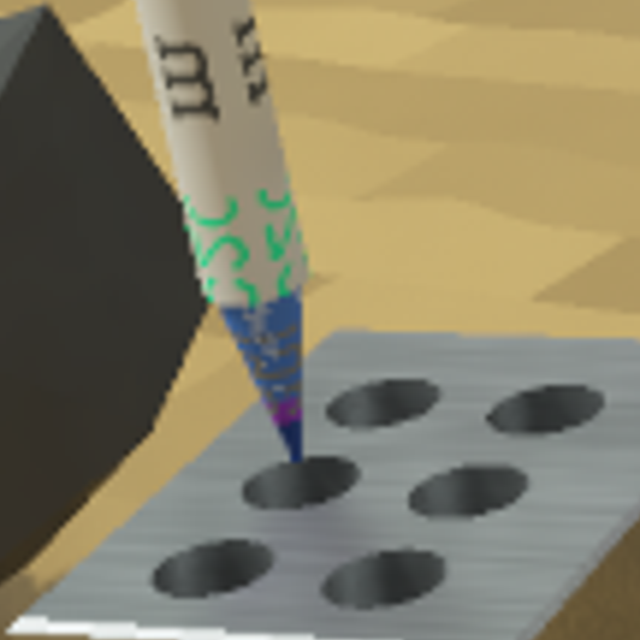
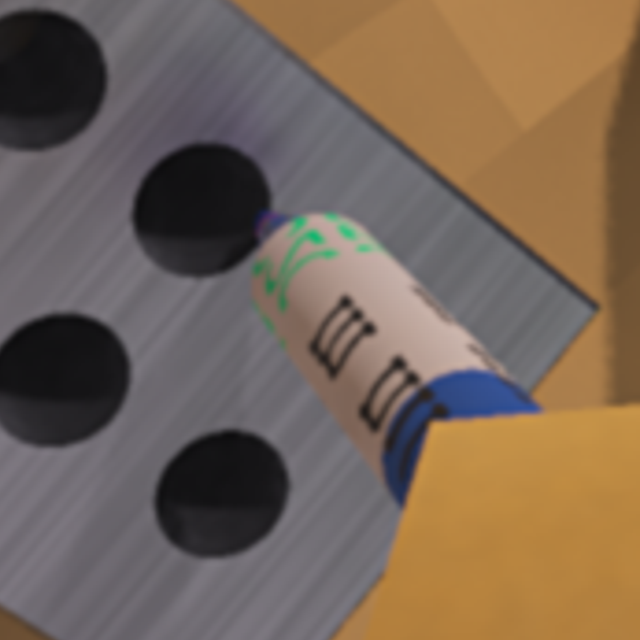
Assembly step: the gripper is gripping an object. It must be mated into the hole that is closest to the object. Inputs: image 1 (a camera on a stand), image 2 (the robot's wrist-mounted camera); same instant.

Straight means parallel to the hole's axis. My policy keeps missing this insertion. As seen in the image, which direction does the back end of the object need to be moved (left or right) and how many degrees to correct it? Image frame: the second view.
Right, 2 degrees
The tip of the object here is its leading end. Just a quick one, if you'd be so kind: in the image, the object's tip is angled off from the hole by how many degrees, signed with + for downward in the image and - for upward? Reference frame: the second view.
+2°
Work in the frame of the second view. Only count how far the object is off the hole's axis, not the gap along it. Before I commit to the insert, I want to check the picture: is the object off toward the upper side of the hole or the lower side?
It's off toward the lower side in the picture.
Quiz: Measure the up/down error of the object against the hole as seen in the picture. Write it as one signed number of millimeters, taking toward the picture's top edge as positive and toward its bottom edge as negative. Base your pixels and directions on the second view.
-1.1 mm
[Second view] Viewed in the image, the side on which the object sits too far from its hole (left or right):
Right
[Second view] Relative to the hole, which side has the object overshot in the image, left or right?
Right
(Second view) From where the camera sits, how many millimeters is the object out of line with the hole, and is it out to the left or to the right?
5.2 mm, to the right
